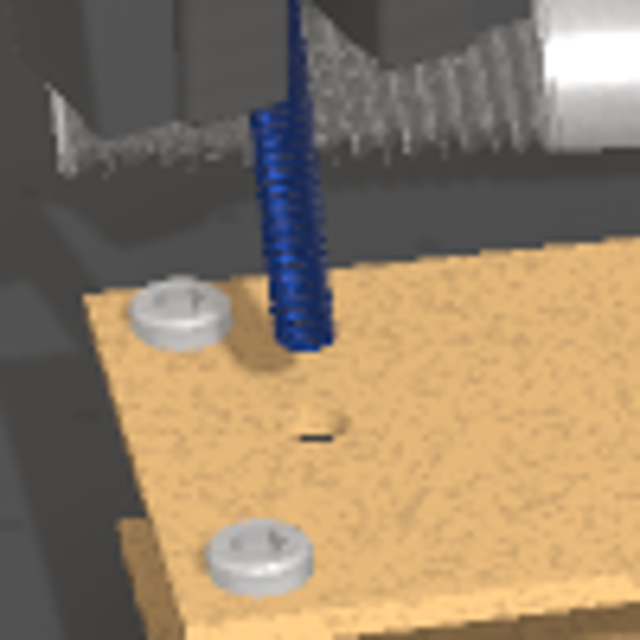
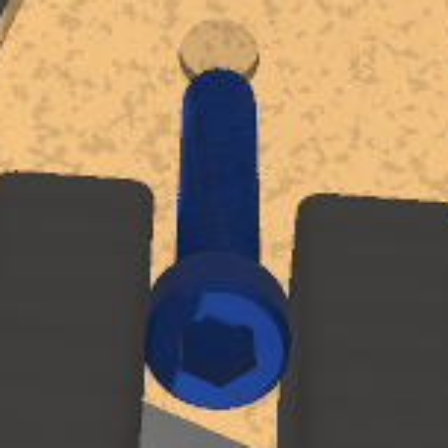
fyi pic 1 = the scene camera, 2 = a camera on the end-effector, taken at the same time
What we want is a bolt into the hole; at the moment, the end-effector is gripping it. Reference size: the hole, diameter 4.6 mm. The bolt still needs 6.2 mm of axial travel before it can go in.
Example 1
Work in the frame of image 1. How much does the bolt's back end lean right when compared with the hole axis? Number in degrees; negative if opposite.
0
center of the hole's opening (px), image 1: [313, 424]
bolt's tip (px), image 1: [305, 338]
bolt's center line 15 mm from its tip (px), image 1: [281, 118]
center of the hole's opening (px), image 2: [219, 56]
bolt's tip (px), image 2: [219, 99]
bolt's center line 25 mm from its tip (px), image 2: [217, 328]
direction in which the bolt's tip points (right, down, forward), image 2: [0.09, -0.32, 0.94]
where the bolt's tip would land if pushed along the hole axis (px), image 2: [220, 58]
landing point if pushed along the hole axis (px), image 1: [315, 425]
